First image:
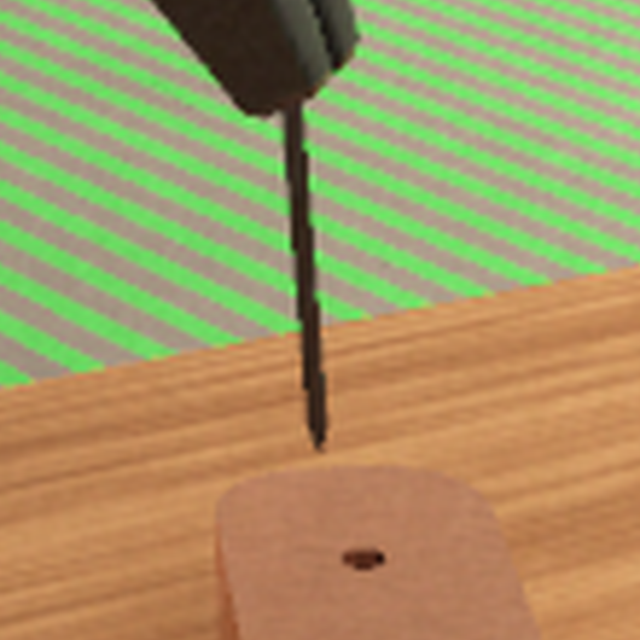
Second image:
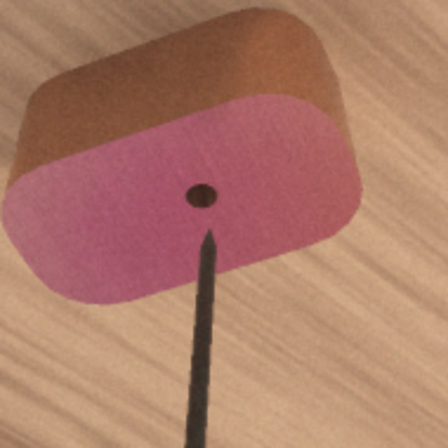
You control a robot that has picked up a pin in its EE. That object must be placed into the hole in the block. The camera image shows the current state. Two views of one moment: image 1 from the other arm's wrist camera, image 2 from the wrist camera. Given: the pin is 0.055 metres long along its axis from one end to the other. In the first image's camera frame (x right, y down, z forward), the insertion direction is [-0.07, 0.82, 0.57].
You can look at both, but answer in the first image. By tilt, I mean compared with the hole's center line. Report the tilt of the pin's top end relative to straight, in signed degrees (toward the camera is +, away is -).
+2.9°

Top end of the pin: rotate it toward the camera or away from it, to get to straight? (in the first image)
Away

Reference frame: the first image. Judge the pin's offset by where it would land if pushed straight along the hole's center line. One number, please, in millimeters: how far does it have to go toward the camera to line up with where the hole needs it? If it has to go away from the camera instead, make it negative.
+2 mm

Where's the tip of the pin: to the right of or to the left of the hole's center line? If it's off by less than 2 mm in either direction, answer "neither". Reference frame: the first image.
left

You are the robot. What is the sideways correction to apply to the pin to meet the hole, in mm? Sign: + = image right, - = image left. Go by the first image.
+4 mm

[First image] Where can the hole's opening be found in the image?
(363, 558)

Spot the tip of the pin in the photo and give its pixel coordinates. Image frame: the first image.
(320, 454)

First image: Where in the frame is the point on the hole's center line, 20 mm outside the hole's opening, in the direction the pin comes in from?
(364, 376)

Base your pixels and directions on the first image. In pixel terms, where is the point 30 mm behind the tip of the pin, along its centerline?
(296, 168)

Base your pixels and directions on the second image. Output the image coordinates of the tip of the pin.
(209, 229)

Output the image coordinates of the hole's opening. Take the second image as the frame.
(201, 196)

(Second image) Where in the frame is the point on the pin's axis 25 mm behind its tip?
(197, 408)

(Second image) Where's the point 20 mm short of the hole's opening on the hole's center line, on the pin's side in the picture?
(203, 319)

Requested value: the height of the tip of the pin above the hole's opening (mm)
10 mm

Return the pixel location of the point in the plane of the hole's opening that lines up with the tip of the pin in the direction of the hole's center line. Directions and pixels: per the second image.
(208, 170)

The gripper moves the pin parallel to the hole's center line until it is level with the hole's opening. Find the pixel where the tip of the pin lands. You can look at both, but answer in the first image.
(320, 548)

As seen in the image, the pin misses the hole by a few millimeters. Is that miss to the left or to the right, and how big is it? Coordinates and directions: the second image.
To the right, 1 mm

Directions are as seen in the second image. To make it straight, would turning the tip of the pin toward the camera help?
Yes

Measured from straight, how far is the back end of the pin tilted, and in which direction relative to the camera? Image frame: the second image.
3.0°, toward the camera
